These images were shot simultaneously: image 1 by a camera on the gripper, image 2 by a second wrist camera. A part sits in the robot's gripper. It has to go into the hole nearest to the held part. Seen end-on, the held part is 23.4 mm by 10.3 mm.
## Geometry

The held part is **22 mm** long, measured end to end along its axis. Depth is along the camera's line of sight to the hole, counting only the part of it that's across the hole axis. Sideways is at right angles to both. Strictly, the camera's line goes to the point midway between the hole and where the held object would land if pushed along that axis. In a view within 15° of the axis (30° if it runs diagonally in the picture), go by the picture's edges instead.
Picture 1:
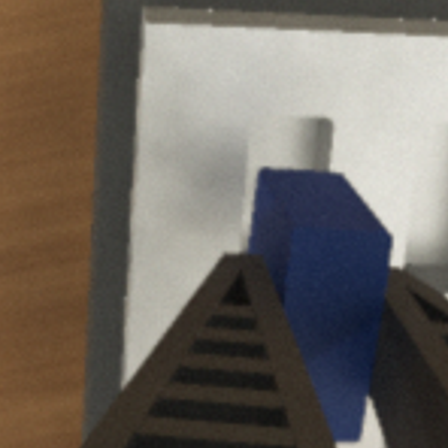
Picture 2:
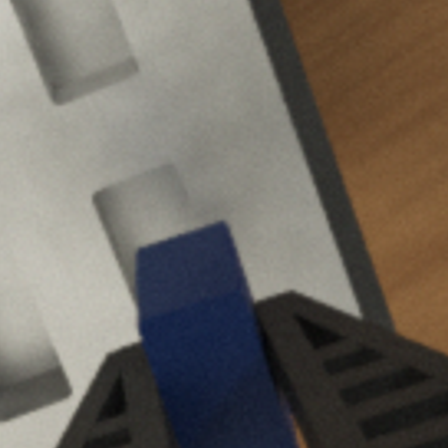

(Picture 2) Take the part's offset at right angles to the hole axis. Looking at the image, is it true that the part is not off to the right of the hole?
No
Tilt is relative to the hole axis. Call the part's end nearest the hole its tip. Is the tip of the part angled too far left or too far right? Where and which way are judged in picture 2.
Too far right
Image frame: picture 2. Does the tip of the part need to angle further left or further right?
Further left
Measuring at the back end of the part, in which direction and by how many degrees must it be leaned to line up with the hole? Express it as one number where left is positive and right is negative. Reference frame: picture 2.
-3.0°
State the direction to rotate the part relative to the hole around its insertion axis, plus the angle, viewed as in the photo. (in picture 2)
counterclockwise, 2.3°
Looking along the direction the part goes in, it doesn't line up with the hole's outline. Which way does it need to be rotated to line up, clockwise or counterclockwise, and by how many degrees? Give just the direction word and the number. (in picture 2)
counterclockwise 2.3
